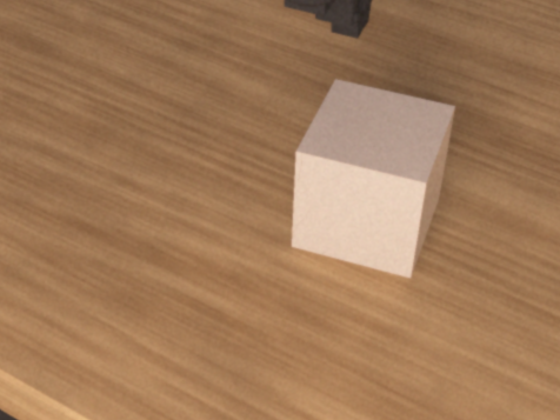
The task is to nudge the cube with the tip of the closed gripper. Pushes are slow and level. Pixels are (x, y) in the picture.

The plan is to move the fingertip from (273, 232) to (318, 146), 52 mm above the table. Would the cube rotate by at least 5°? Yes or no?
Yes
